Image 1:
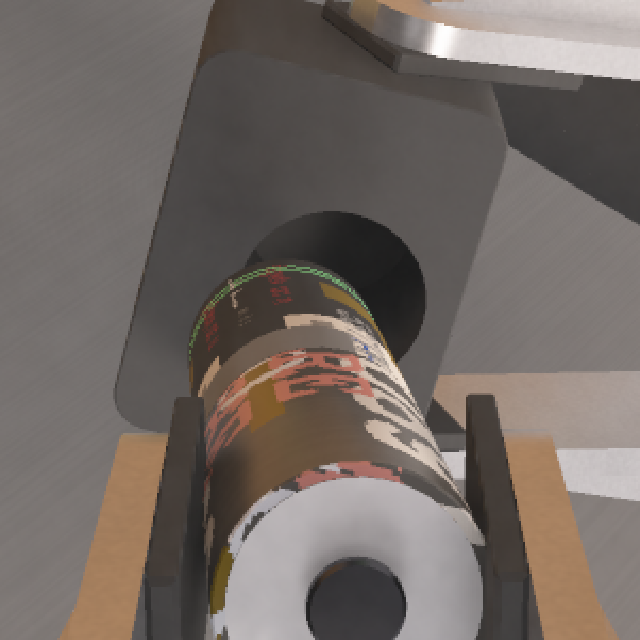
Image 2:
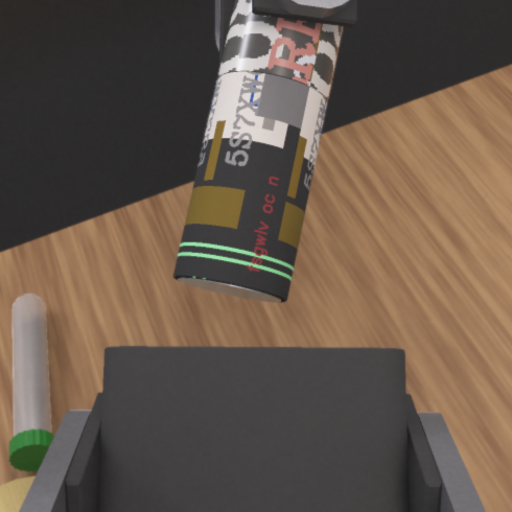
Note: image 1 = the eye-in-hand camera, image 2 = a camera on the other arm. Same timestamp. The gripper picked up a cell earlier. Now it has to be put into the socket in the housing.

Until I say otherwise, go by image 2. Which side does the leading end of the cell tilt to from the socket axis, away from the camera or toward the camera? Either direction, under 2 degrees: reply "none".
away
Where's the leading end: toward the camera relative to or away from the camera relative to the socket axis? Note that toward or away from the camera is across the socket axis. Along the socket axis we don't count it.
away
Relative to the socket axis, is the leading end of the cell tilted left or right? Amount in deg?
left, 11 degrees
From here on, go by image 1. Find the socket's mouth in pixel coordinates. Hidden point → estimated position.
[331, 300]
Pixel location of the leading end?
[283, 351]
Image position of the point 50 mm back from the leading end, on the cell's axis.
[327, 508]
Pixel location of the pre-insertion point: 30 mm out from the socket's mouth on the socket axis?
[332, 421]
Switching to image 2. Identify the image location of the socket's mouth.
[241, 354]
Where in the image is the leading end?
[229, 290]
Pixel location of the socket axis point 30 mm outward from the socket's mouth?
[243, 185]
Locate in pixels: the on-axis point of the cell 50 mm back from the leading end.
[285, 32]
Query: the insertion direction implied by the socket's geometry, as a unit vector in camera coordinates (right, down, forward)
[-0.01, 0.98, -0.21]
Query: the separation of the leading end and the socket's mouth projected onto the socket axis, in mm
11.7 mm
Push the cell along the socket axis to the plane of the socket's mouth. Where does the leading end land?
[228, 356]
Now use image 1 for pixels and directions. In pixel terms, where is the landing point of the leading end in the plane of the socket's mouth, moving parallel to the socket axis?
[285, 308]
